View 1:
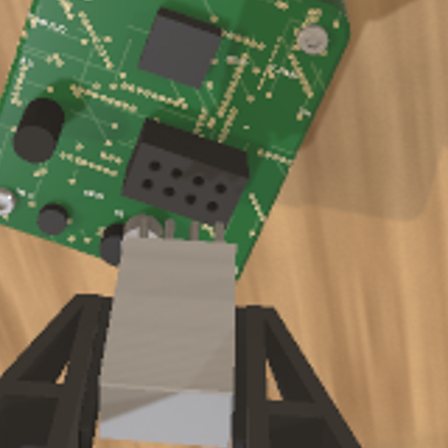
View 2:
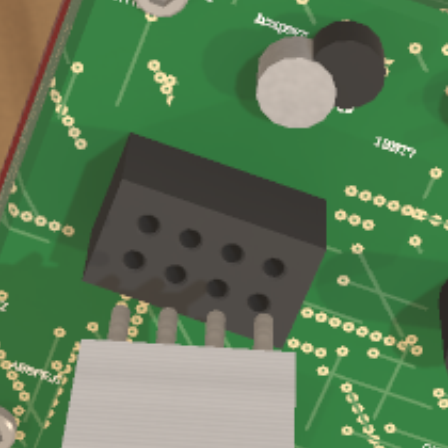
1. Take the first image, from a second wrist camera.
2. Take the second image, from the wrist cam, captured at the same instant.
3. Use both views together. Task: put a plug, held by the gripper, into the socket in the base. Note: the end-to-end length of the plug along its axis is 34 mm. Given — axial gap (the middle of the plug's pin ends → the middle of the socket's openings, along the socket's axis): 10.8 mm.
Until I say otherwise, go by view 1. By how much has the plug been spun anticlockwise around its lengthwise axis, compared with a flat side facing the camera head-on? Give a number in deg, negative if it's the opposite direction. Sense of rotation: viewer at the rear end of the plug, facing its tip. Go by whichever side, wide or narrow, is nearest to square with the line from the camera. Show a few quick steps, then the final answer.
Across its tip, its midline runs from (141, 231) to (222, 236)
Square to the camera, that would run from (141, 229) to (222, 238)
So it's rolled about 3° anticlockwise
So: 3
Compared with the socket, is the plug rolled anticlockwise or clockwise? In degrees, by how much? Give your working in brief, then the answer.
Across its tip, its midline runs from (141, 231) to (222, 236)
Matched to the socket, that would run from (143, 221) to (220, 247)
So it's rolled about 18° anticlockwise
So: anticlockwise, 18°
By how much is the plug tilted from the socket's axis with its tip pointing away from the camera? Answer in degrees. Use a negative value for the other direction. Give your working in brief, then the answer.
If it were straight, the plug would be seen about 36° from end-on
It's seen about 36° from end-on
Its rear end leans 36 - 36 = 0°
So: 0
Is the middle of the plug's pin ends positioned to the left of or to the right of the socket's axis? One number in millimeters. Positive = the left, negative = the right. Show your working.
Tip at (182, 234), socket at (184, 187)
Gap along the axis ≈ 10.8 mm
Pushed straight in, it lands at (186, 191)
Its miss has a component of 2.4 px to the right
Scale that way ≈ 6.62 px/mm
Offset = 2.4 / 6.62 = 0.4 mm
So: -0.4
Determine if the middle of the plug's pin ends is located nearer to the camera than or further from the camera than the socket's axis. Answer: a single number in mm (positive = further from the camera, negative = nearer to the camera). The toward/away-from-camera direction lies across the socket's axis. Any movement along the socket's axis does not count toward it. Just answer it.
0.7
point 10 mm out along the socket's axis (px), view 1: (180, 226)
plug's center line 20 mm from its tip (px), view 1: (173, 331)
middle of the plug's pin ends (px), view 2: (191, 337)
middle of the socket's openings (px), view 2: (203, 265)
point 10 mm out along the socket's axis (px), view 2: (196, 339)
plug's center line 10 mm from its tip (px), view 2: (183, 421)
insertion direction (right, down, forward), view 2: [0.09, -0.35, 0.93]
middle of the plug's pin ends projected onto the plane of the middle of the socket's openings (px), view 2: (199, 257)
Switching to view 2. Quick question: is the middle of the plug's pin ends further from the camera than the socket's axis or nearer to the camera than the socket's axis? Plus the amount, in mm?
nearer, 0.7 mm
